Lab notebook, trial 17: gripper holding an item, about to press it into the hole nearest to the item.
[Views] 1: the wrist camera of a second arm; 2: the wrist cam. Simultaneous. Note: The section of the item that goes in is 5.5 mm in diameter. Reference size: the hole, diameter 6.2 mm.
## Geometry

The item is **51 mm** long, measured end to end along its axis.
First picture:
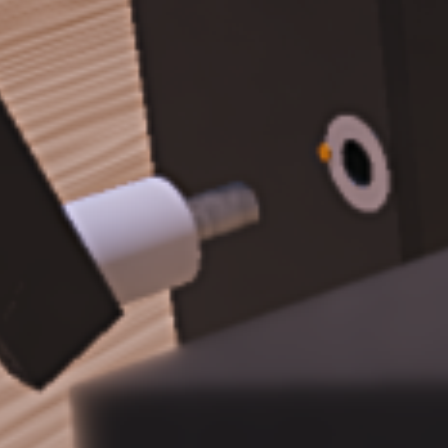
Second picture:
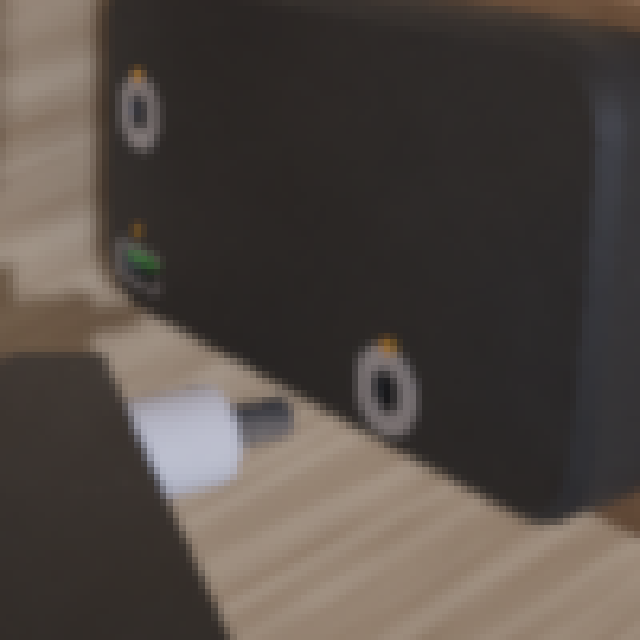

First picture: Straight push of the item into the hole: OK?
Yes. It's lined up and straight, so slide it straight in.
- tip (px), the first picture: x=250, y=202
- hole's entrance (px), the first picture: x=357, y=163
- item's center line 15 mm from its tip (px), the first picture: x=136, y=241
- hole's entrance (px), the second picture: x=385, y=391
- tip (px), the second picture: x=286, y=415
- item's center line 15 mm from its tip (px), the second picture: x=181, y=440
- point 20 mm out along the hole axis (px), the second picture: x=256, y=422
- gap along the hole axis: 15.3 mm
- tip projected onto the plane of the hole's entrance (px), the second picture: x=384, y=391
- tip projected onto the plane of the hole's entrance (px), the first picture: x=358, y=165
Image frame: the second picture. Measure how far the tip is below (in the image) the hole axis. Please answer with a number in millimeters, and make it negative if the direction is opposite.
0.0
